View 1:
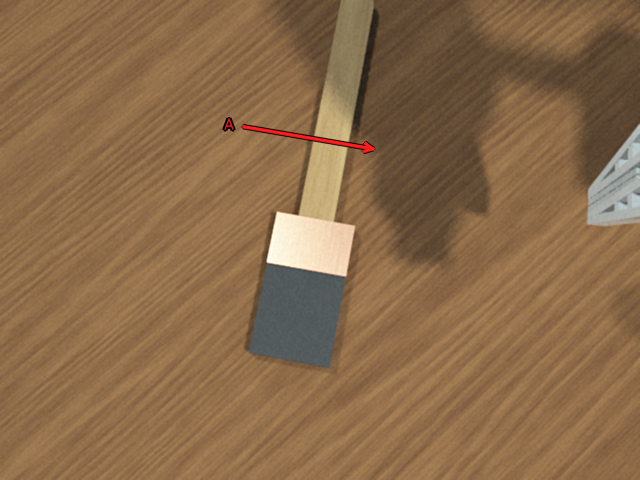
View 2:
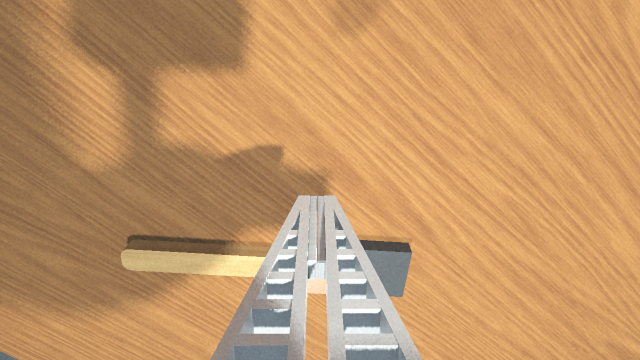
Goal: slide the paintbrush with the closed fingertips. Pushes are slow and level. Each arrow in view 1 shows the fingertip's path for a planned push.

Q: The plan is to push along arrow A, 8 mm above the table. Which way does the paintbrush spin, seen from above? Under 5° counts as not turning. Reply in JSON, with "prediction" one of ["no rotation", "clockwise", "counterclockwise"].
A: {"prediction": "clockwise"}
